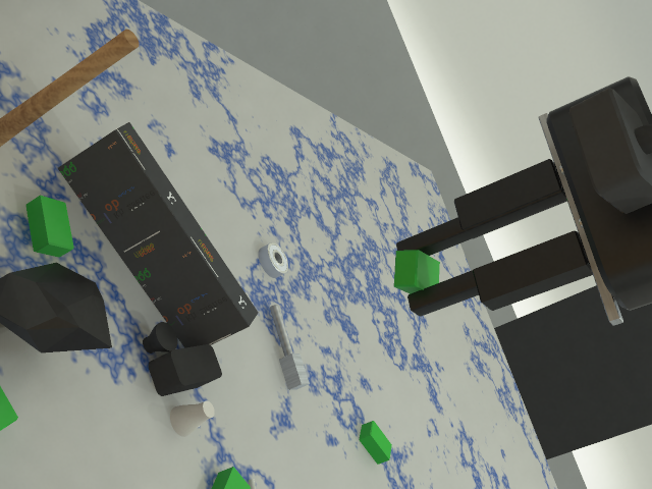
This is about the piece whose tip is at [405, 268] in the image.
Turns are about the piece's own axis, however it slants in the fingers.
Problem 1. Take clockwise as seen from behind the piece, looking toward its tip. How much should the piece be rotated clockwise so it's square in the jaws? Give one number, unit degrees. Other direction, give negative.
19
